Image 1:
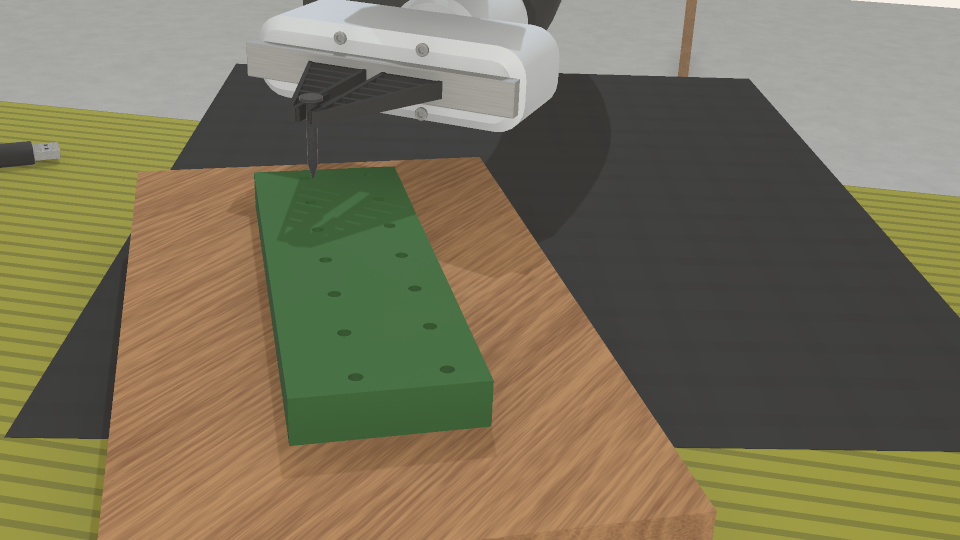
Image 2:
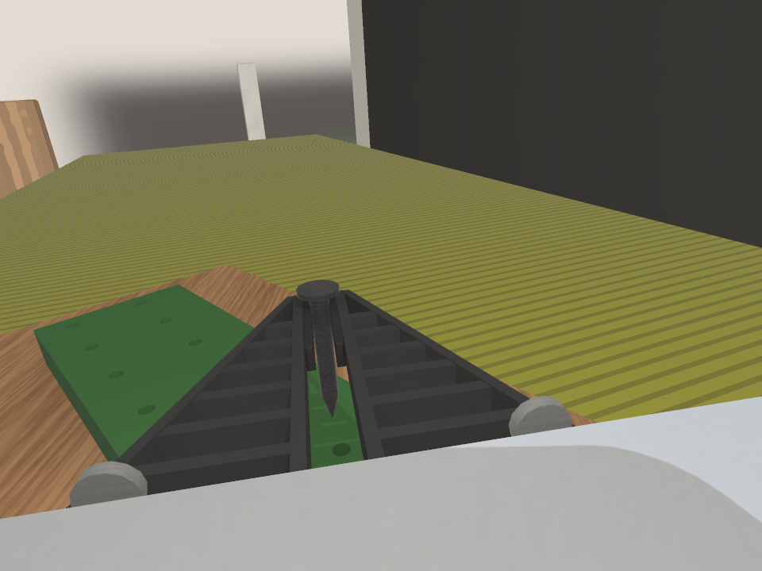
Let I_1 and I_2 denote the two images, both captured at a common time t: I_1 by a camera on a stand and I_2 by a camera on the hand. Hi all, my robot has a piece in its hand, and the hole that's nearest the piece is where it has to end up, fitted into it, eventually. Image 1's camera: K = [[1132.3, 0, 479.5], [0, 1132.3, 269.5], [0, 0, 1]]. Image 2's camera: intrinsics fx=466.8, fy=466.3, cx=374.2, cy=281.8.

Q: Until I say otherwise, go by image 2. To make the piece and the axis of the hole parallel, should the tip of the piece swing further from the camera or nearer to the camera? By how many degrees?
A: 0.0°
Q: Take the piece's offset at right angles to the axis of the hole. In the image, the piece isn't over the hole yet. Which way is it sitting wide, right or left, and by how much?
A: Left, 1.2 mm
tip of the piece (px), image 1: (313, 178)
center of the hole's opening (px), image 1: (310, 202)
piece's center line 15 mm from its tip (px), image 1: (312, 137)
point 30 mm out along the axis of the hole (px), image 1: (308, 120)
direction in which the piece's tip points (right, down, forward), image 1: [-0.04, 0.90, 0.43]
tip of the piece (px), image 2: (332, 416)
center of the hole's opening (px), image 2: (341, 449)
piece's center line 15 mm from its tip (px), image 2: (325, 354)
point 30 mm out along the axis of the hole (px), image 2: (328, 327)
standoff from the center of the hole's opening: 9.2 mm
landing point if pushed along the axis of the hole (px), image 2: (336, 450)
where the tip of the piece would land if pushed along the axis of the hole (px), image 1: (313, 203)
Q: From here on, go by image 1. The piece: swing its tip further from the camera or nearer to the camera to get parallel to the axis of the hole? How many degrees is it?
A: 0.0°
